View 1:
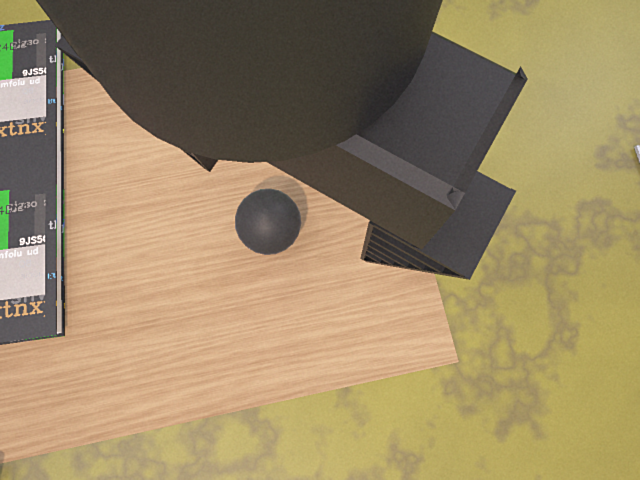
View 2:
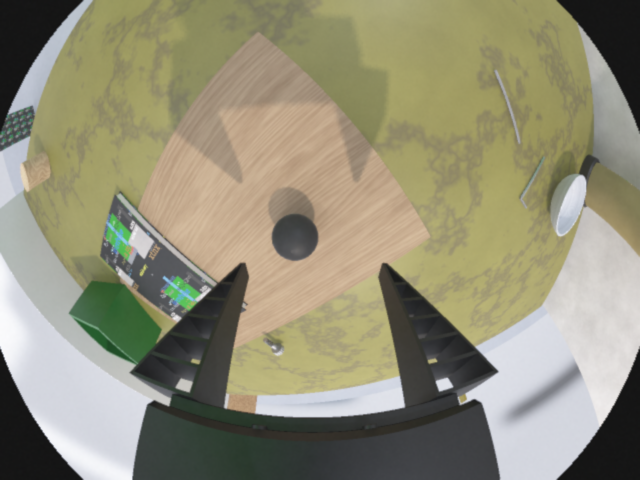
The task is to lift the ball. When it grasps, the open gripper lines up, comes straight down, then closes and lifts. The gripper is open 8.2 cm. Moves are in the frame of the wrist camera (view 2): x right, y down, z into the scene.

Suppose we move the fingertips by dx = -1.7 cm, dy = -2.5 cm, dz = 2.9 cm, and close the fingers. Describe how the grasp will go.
It's held firmly, and lifts cleanly.

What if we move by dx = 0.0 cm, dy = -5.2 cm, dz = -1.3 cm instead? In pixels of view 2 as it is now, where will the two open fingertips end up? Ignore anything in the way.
(241, 181) and (385, 182)

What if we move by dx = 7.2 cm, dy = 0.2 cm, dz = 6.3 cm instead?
(350, 263) and (429, 261)

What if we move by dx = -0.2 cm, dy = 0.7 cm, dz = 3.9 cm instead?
(261, 271) and (363, 272)

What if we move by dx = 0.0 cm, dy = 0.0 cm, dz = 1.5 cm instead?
(254, 266) and (373, 267)

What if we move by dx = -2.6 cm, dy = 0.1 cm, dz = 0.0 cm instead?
(211, 269) and (337, 271)

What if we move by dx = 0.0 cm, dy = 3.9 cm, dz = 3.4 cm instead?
(264, 311) and (366, 311)

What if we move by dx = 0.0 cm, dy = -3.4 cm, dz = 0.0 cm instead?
(247, 214) and (380, 215)
